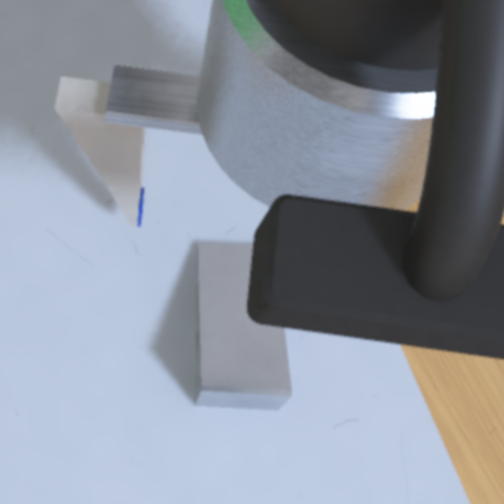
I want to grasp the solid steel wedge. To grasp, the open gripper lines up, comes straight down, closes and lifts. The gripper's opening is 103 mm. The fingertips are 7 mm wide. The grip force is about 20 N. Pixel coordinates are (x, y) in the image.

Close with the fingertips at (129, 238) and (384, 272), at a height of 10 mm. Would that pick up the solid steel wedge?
No.
